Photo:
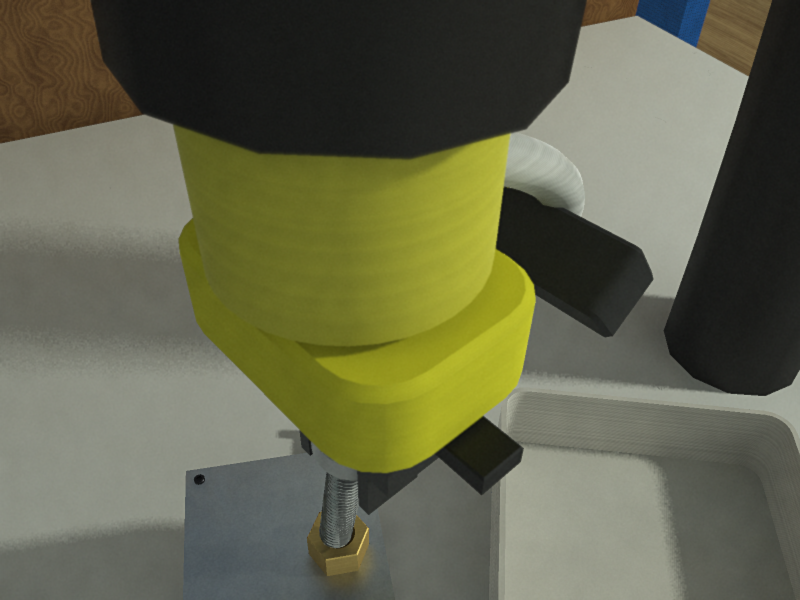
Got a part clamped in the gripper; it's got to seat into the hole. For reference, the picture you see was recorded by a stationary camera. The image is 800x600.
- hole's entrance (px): x=337, y=532
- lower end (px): x=335, y=532
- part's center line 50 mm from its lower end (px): x=346, y=471
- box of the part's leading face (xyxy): [319, 516, 351, 548]
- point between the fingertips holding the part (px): x=358, y=463
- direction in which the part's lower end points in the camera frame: [-0.13, 0.62, 0.78]
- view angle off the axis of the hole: 30°
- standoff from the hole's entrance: 4.9 mm
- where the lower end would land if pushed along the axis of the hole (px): x=336, y=539
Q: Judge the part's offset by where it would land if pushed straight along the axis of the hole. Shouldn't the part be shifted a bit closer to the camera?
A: No
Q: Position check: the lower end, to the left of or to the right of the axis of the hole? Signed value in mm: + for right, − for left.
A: -0.8
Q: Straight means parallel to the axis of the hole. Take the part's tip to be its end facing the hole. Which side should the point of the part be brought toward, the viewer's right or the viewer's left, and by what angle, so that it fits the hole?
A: The viewer's right, 6°
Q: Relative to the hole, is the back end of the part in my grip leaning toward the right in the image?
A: Yes
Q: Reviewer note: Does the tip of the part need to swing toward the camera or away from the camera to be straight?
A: The tip needs to swing 10° toward the camera.
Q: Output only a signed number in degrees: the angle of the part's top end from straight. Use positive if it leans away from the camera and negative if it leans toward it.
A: -10
